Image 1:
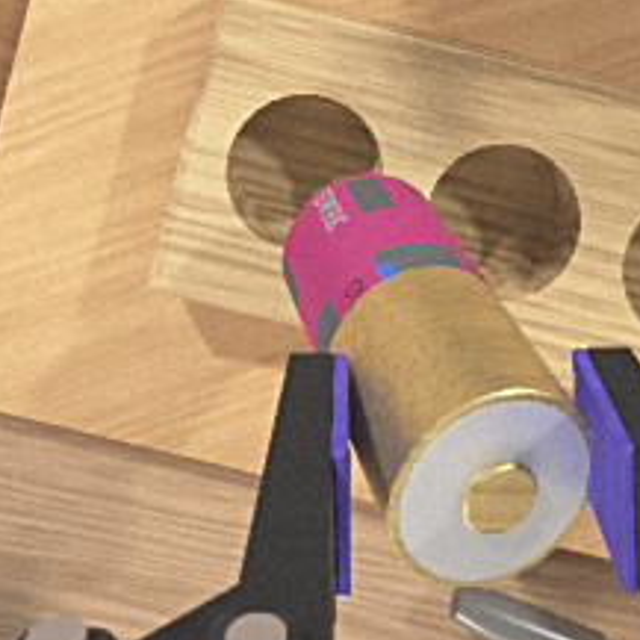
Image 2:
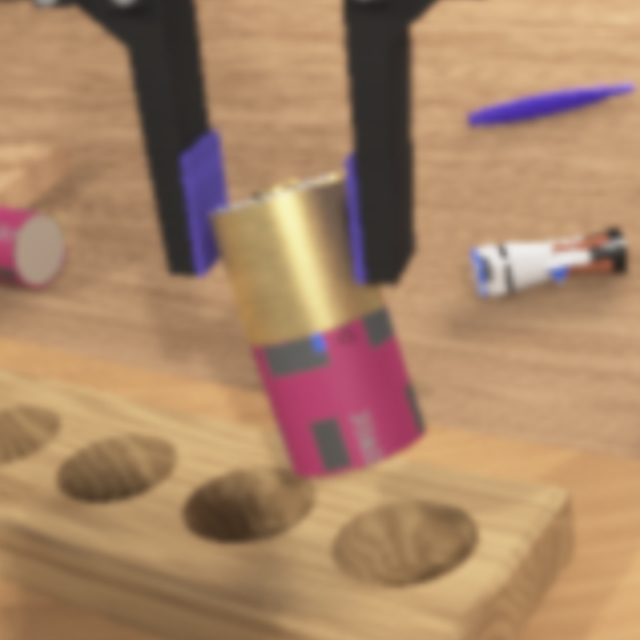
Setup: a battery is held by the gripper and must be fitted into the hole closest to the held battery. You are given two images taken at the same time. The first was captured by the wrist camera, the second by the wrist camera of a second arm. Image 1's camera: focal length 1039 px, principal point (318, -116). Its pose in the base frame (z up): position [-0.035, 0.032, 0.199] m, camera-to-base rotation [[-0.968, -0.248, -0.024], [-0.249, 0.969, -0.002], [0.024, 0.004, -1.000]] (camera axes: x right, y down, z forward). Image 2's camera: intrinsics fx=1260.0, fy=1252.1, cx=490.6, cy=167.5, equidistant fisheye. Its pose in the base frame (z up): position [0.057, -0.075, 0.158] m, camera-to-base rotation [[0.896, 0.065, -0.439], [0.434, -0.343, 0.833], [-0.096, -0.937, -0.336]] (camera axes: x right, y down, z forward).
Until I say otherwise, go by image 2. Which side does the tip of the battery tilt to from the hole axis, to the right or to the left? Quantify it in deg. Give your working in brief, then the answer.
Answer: Tip at (360, 451)
50 mm back along its center line: (276, 193)
If it were straight, that would be at (318, 200)
The difference has a component of 43.3 px to the left
At about 5.75 px/mm, that's 43.3 / 5.75 = 7.5 mm
Its tail end leans asin(7.5 / 50) = 9° that way, so its tip points to the right
Final answer: 9 degrees right
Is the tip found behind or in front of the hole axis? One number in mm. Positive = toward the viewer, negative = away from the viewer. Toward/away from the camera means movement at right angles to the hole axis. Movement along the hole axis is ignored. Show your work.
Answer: Image 2: tip at (360, 451), hole at (404, 541)
Image 1: tip at (361, 248), hole at (304, 172)
Let g be the gap along the axis, d the offset away from image 2's camera, and s the offset to the right in image 2
s ≈ -5.3 mm
In image 2 it looks 17.7 mm out along the axis: 0.81 g + 0.59 d + 0.01 s = 17.7
In image 1 it looks 11.9 mm out along the axis: 0.27 g + 0.91 d + 0.31 s = 11.9
Solving: g = 14.1 mm, d = 10.7 mm
Final answer: -10.7
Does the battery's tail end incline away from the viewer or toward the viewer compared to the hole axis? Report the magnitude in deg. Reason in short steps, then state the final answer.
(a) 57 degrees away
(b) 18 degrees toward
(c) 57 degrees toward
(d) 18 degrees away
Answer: If it were straight, the battery would be seen about 58° from end-on
It's seen about 76° from end-on
Its tail end leans 76 - 58 = 18° away from the viewer, so its tip points toward the viewer
Final answer: d
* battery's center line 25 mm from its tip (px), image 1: (417, 350)
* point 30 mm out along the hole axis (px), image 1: (306, 231)
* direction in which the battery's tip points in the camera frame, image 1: [-0.27, -0.23, 0.94]
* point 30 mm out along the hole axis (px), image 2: (382, 402)
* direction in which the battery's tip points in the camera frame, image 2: [0.29, 0.96, 0.06]
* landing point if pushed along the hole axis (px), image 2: (371, 513)
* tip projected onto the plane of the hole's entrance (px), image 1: (355, 219)
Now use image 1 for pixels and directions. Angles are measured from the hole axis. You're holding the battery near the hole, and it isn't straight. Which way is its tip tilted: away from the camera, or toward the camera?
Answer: toward
